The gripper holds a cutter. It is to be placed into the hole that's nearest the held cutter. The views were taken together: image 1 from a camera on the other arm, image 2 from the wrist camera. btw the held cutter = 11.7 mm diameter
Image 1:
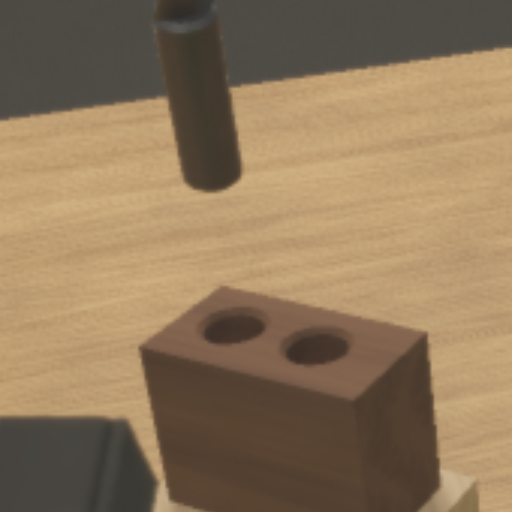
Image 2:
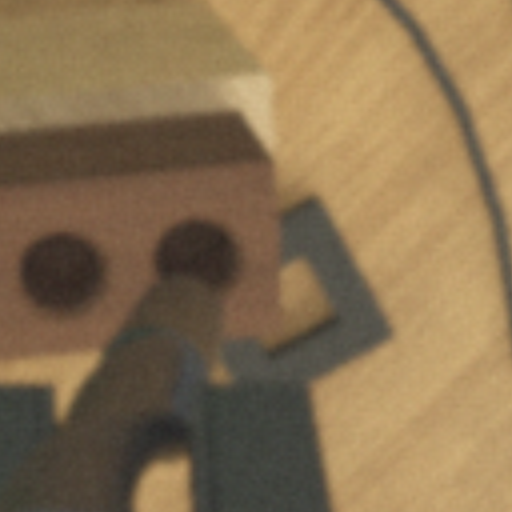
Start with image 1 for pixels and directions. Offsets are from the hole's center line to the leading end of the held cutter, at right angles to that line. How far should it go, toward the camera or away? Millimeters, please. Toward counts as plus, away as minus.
-7.3 mm
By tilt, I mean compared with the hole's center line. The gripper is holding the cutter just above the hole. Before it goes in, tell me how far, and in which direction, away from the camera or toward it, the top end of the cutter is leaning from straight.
14.6 degrees, toward the camera
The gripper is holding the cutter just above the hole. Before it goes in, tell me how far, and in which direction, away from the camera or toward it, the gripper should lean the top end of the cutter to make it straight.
14.6 degrees, away from the camera
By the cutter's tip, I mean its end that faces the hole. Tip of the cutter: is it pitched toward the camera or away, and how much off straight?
Away, 14.6°
